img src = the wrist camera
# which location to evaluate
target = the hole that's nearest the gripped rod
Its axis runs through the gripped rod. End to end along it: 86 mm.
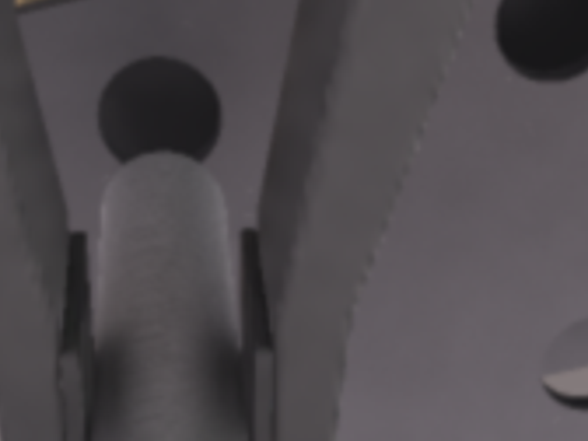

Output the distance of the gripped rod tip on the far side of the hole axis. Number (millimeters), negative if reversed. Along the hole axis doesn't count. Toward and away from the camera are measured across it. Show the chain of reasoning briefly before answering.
Leading end at [163, 210], hole at [160, 118]
Gap along the axis ≈ 19.3 mm
Pushed straight in, it lands at [161, 146]
Its miss has a component of 28.3 px farther from the camera
Scale that way ≈ 7.36 px/mm
Offset = 28.3 / 7.36 = 3.8 mm
=> 3.8

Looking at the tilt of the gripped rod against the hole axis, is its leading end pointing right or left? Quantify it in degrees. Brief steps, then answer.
Leading end at [163, 210]
30 mm back along its center line: [167, 334]
If it were straight, that would be at [167, 334]
The difference has a component of 0.0 px left
At about 9.53 px/mm, that's 0.0 / 9.53 = 0.0 mm
Its back end leans asin(0.0 / 30) = 0° that way
=> 0°

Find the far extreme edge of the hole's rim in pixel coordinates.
[161, 177]

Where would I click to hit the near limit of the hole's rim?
[158, 56]

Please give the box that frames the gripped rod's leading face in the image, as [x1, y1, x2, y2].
[102, 153, 224, 265]

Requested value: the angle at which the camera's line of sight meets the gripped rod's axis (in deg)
25°

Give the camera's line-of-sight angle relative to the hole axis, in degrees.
22°

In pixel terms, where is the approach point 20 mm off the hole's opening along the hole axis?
[161, 183]
